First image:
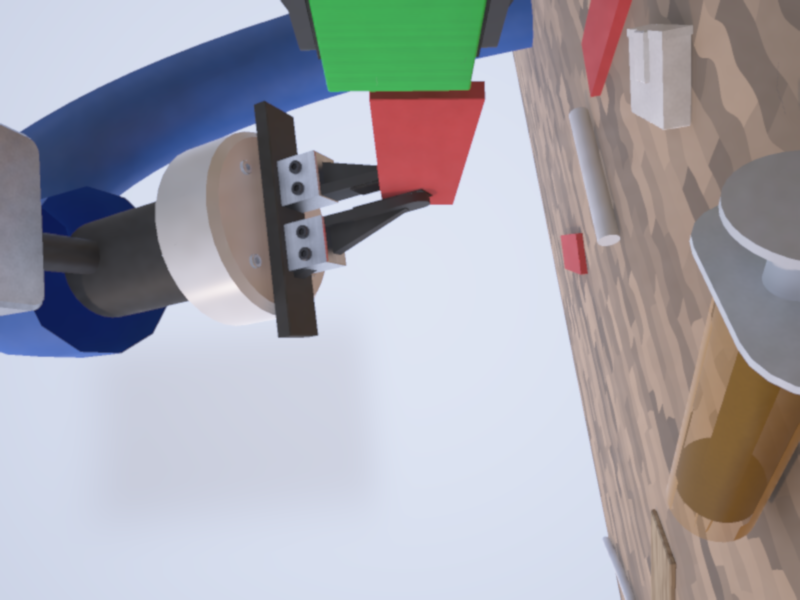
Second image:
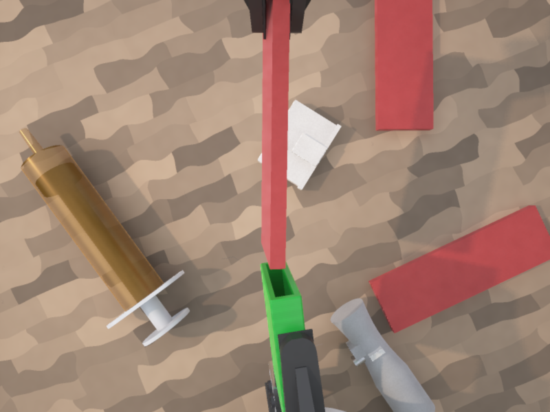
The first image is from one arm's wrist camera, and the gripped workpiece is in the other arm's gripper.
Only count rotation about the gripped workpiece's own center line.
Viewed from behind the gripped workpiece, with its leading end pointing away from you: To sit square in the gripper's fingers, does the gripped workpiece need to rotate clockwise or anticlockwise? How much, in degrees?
clockwise, 7°

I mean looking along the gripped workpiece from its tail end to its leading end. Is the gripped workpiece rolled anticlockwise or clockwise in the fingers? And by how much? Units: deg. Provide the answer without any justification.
anticlockwise, 7°

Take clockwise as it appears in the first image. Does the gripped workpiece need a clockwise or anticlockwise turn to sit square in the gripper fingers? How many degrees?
anticlockwise, 7°
